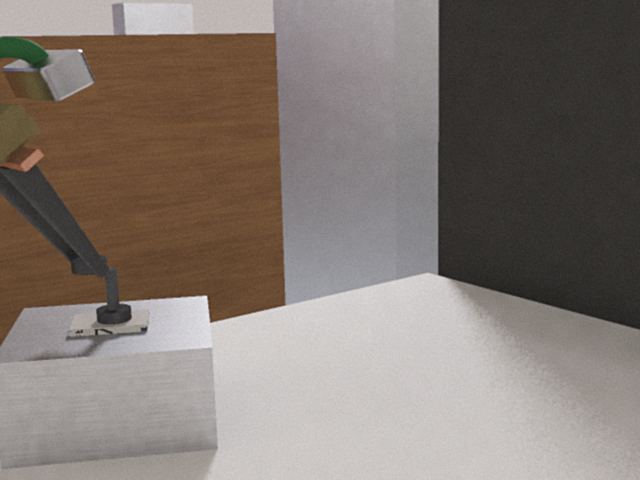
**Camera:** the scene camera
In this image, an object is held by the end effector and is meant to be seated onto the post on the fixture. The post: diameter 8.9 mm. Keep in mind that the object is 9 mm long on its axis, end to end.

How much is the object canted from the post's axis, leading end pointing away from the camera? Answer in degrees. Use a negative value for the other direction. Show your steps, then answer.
If it were straight, the object would be seen about 77° from end-on
It's seen about 75° from end-on
Its top leans 77 - 75 = 2° nearer to the camera, so its leading end points further from the camera
Answer: +2
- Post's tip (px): x=110, y=269
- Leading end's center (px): x=89, y=270
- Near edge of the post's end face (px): x=110, y=270
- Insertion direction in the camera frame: [0.03, 0.98, 0.21]
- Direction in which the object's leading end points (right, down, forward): [0.02, 0.97, 0.24]

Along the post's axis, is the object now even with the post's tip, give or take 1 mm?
Yes
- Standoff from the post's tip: 0.6 mm
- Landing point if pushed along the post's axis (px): x=89, y=271
